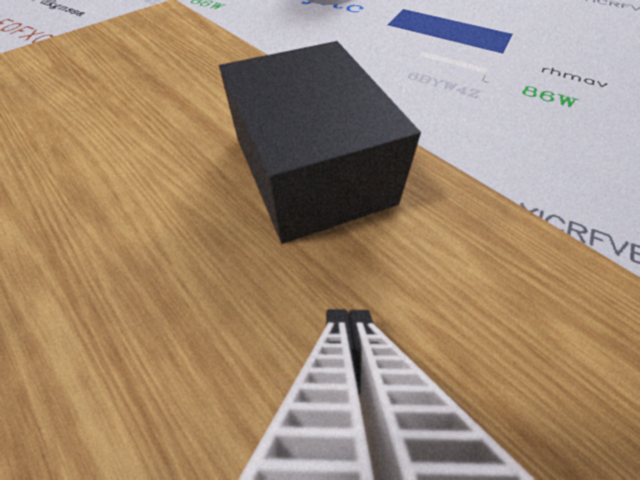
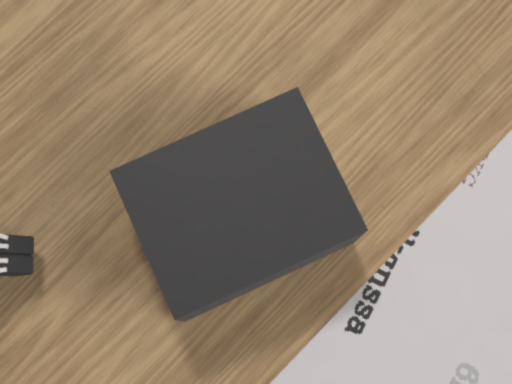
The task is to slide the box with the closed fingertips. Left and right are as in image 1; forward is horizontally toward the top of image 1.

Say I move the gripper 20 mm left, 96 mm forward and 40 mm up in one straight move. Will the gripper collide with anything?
Yes

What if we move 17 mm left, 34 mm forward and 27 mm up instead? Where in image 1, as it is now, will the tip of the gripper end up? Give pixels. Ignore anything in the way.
(303, 217)

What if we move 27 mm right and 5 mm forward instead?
(413, 316)
